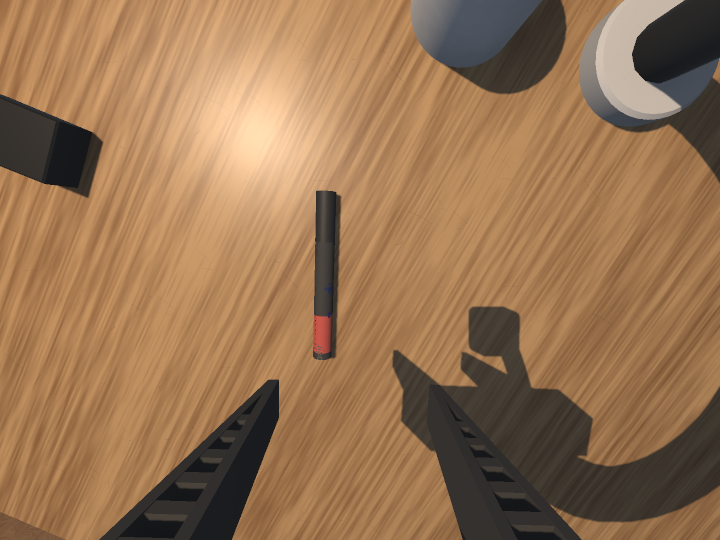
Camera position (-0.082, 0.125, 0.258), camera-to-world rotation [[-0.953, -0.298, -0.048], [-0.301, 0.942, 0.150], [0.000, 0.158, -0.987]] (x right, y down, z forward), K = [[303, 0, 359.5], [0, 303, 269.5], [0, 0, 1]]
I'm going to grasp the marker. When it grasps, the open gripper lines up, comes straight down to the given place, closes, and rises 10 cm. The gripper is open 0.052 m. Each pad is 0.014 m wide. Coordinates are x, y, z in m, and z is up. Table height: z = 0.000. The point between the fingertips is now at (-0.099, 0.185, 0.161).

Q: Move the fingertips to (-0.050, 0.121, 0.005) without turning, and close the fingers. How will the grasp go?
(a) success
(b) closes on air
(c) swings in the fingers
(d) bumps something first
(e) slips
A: a

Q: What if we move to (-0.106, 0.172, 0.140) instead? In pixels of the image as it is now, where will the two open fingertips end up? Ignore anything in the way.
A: (317, 345) and (444, 350)

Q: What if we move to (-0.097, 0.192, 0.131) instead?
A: (289, 374) and (405, 377)
